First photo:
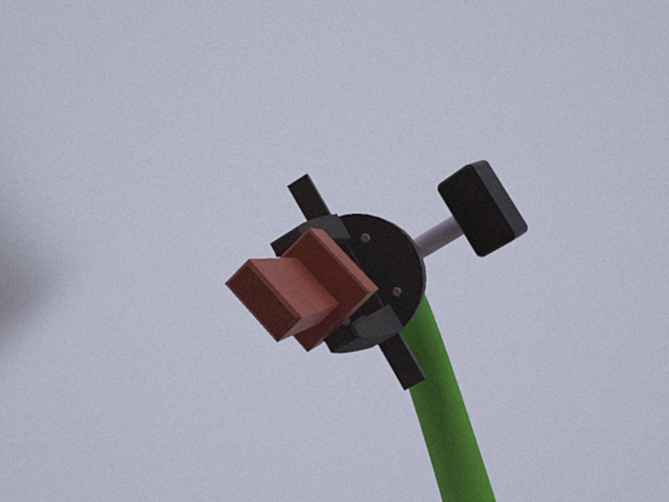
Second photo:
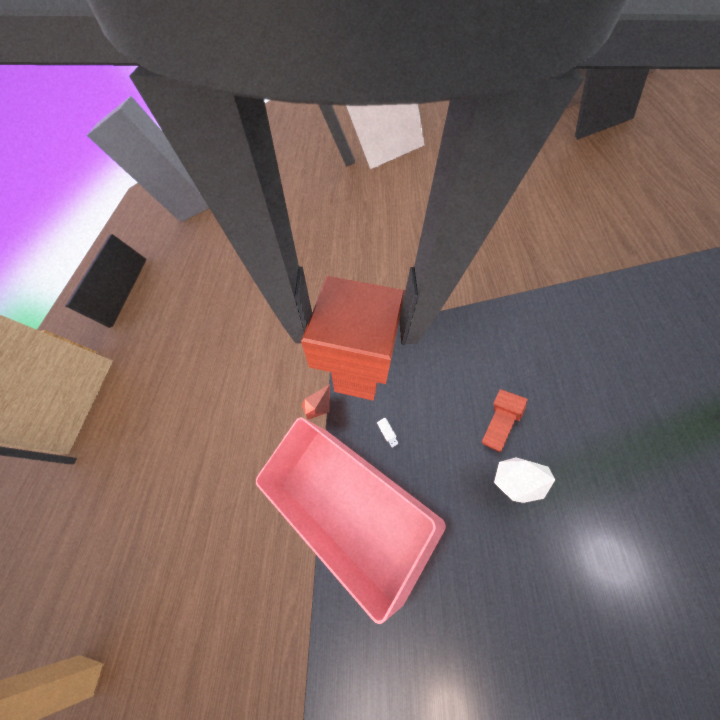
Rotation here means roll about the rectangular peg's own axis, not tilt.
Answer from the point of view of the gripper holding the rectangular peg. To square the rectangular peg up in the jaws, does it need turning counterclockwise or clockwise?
Counterclockwise

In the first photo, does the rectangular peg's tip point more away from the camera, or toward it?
Toward

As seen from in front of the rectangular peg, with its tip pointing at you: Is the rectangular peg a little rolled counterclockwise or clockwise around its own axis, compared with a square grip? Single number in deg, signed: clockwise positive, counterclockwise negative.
-13.5

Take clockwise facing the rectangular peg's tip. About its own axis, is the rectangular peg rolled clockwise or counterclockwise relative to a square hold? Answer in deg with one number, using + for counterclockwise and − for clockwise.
13.5

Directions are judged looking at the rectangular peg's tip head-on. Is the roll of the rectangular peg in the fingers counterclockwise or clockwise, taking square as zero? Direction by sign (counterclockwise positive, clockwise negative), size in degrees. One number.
13.5
